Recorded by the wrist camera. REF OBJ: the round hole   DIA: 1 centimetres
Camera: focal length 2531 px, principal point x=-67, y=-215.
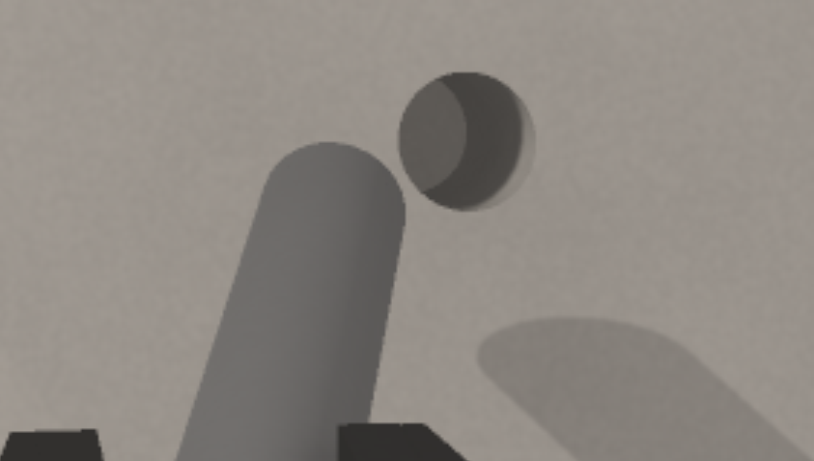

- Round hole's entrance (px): x=467, y=141
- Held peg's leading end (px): x=333, y=209
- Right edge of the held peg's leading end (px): x=405, y=217
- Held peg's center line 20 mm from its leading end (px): x=300, y=339
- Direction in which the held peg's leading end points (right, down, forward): [0.25, -0.24, 0.94]
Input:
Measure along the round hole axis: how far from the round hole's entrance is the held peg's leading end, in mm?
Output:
Unclear from nearly end-on: about 3 to 23 mm. A side view would settle it.
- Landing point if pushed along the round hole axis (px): x=309, y=200
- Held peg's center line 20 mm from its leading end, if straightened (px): x=388, y=230
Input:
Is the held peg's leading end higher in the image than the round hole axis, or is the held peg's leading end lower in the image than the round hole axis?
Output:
Lower
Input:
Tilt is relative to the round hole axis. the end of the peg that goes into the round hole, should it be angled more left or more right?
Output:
left
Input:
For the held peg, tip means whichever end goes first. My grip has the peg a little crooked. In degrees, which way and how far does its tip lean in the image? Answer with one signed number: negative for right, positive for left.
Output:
-15°
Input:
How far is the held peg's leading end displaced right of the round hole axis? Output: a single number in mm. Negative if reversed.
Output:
-11.5
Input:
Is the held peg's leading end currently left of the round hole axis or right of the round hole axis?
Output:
Left
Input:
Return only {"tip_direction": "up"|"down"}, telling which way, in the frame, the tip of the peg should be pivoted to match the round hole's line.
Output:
{"tip_direction": "down"}
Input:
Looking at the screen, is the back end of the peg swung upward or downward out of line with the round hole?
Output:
downward
